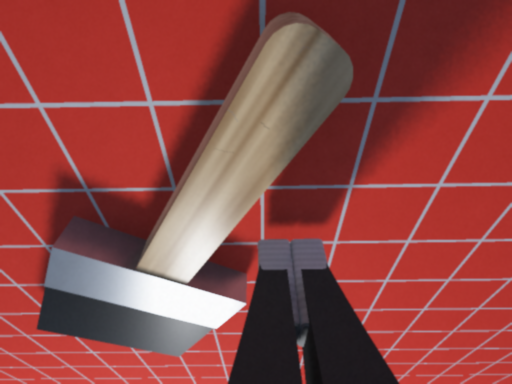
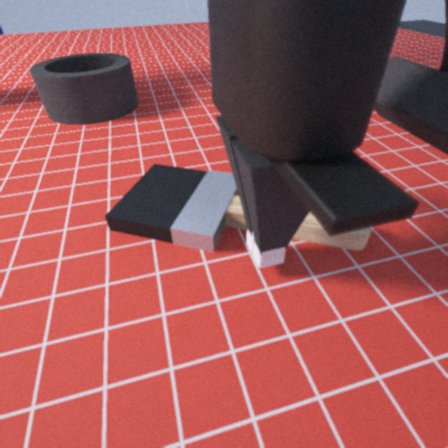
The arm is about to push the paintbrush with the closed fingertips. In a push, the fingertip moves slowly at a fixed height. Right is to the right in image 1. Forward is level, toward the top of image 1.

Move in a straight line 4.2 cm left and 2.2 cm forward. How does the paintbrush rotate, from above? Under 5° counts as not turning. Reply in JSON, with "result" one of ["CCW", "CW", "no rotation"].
{"result": "CCW"}
